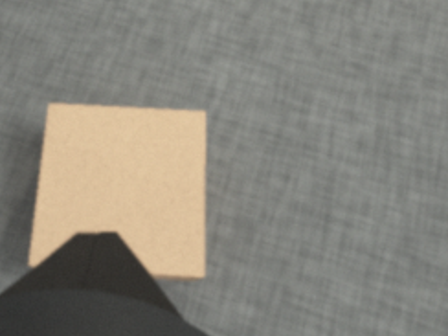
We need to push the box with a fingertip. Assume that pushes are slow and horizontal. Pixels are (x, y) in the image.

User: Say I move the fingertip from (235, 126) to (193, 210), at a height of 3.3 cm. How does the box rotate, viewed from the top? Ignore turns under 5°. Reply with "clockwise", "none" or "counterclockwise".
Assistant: clockwise

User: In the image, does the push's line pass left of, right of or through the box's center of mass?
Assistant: Right of it

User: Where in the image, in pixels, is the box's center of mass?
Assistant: (121, 193)

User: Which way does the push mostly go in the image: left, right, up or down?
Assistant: down
